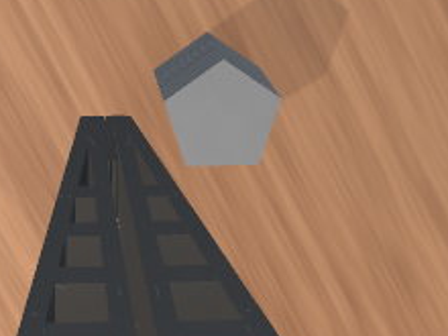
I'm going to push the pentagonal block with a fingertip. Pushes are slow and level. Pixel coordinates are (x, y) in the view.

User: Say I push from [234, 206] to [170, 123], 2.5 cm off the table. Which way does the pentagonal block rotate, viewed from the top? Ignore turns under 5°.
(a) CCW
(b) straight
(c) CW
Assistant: c

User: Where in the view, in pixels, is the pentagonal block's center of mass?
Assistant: [214, 101]

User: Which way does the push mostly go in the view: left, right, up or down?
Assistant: up
